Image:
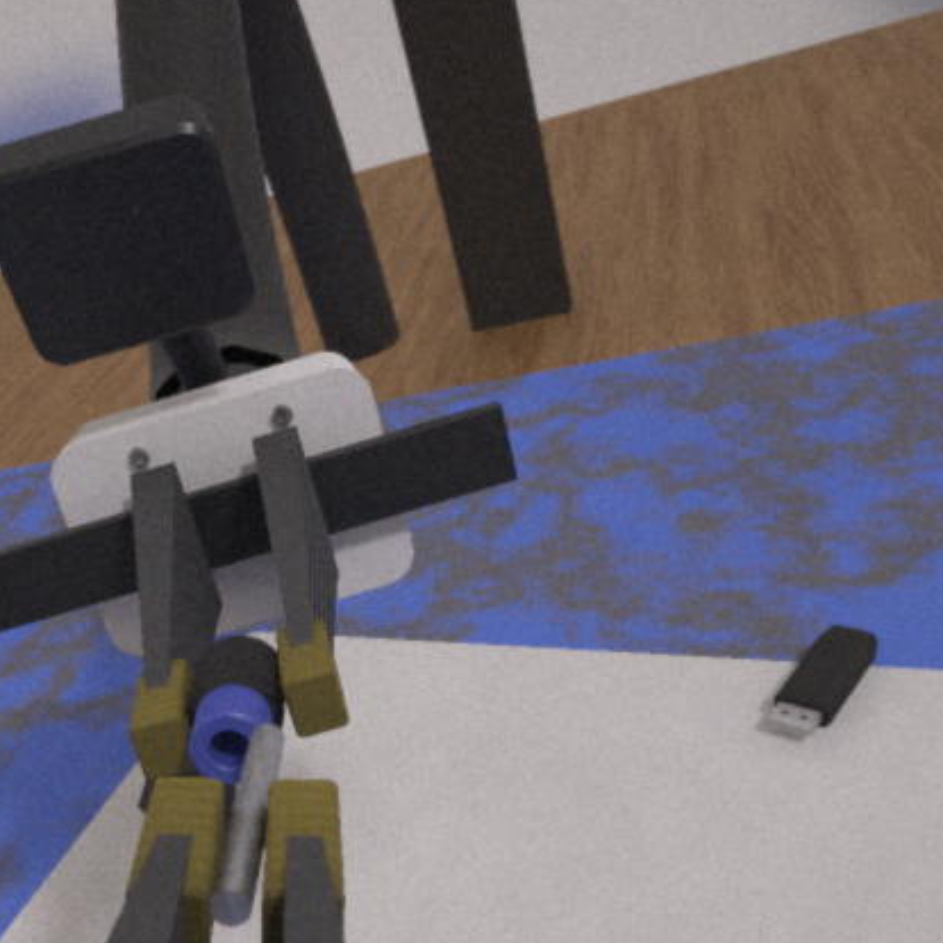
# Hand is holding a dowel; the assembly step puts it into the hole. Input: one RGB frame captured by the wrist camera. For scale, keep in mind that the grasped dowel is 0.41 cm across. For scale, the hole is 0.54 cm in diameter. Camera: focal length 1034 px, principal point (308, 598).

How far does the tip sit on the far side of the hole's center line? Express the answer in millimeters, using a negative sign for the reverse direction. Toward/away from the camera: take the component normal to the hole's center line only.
-4.0

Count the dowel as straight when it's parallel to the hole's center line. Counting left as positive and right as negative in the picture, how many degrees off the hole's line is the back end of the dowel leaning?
3°

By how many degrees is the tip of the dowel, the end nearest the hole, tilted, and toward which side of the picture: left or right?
3° to the right

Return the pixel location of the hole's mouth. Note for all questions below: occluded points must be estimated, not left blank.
(229, 750)

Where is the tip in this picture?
(267, 738)

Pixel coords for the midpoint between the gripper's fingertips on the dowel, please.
(246, 811)

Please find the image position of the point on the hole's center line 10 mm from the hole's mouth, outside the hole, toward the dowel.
(222, 791)

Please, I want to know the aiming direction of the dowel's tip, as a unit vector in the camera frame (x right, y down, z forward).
[0.07, -0.35, 0.94]

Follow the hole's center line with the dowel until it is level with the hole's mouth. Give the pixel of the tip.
(269, 726)
